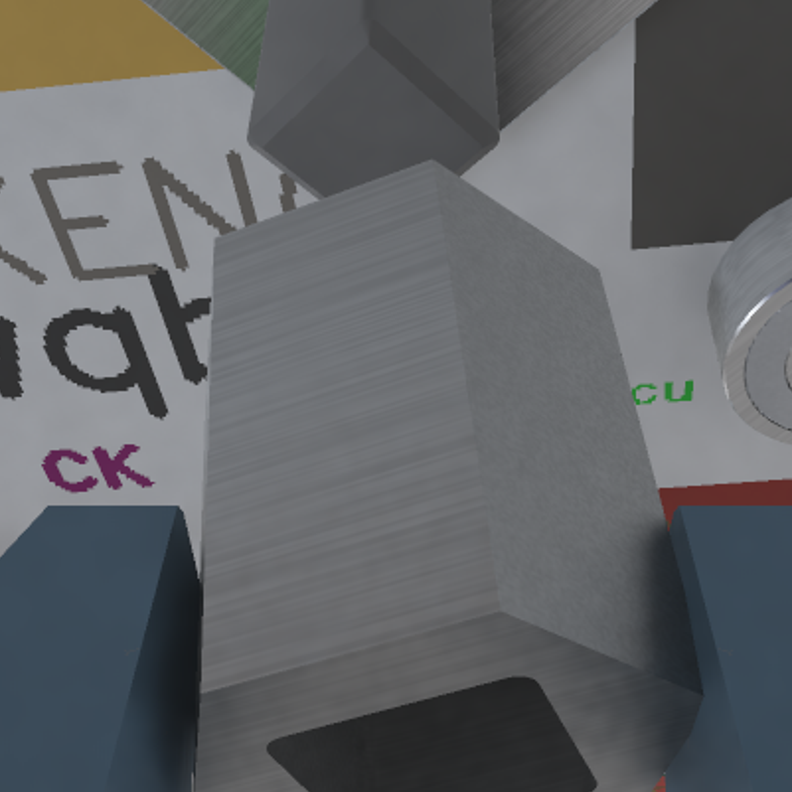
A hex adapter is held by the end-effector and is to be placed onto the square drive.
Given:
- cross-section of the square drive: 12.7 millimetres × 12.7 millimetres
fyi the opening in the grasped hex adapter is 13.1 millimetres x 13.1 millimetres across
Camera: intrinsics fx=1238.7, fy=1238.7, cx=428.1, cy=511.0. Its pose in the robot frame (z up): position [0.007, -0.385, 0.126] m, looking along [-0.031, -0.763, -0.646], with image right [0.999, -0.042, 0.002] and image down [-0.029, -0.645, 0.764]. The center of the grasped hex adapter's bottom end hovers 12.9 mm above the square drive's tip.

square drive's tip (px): (372, 147)
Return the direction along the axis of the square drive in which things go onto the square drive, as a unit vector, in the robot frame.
[0.00, 0.00, -1.00]
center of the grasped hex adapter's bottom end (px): (394, 334)
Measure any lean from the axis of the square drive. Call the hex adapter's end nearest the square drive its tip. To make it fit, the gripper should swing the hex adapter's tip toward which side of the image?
Right
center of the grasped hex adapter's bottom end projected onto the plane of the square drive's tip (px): (397, 211)
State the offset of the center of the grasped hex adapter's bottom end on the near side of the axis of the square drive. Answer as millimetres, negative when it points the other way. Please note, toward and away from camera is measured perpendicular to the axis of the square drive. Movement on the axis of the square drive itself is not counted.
-5.1
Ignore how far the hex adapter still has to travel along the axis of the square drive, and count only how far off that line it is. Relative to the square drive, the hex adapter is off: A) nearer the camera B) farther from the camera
B
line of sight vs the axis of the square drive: 33°
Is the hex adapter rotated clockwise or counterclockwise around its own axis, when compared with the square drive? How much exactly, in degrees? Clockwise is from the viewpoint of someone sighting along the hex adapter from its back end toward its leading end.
25° clockwise
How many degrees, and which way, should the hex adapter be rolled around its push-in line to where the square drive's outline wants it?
25° counterclockwise.
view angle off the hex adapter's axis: 43°
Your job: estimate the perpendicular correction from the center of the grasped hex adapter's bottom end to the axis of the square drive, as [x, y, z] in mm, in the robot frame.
[-1.4, 5.2, 0.0]
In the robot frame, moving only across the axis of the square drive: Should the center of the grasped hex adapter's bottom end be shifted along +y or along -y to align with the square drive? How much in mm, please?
5.2 mm +y
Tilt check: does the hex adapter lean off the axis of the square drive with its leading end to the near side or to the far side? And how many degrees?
1° to the near side
